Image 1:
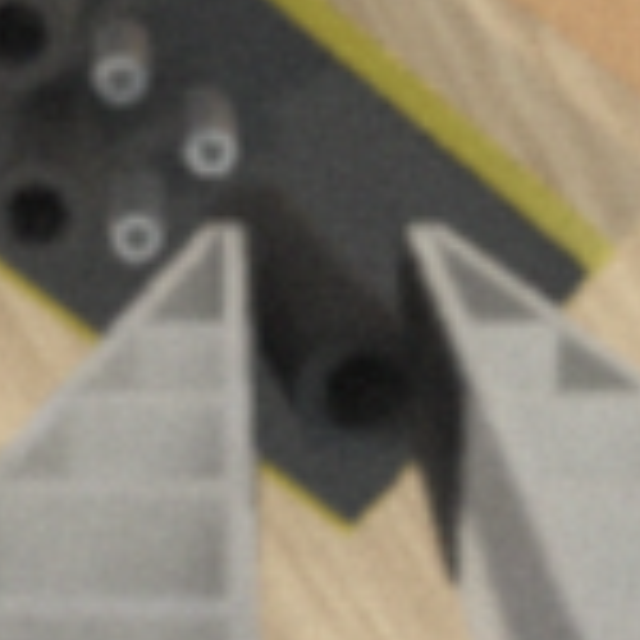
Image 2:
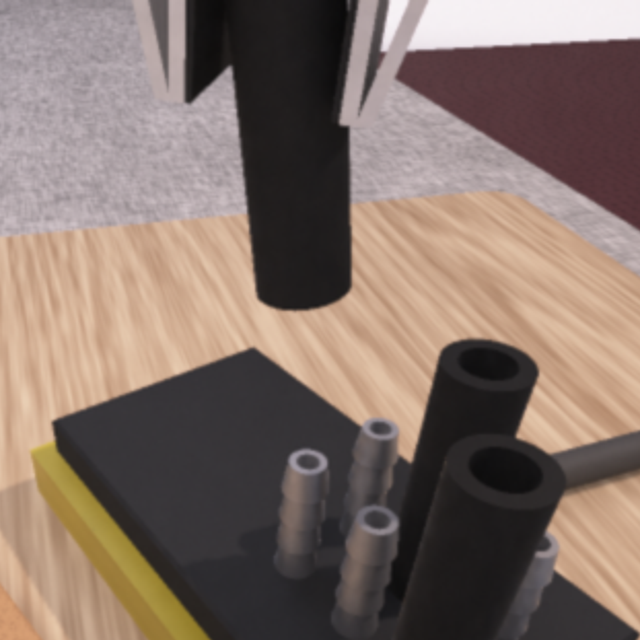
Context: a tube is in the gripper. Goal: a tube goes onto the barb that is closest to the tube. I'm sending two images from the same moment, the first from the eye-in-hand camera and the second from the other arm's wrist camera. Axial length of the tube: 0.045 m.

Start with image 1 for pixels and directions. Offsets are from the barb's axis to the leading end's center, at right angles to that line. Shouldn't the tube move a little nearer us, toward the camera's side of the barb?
Yes

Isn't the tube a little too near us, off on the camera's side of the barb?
No

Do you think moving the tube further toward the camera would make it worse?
No

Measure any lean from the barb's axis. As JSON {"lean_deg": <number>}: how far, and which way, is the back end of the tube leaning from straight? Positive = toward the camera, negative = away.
{"lean_deg": -2}

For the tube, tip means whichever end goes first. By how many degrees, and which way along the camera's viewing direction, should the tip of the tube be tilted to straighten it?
2° away from the camera

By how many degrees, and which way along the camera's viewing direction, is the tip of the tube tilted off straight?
2° toward the camera

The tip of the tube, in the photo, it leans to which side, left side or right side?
left

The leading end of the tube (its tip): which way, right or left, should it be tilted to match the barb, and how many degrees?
Right, 9°

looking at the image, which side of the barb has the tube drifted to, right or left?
right

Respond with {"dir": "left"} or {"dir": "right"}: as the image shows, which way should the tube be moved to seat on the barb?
{"dir": "left"}
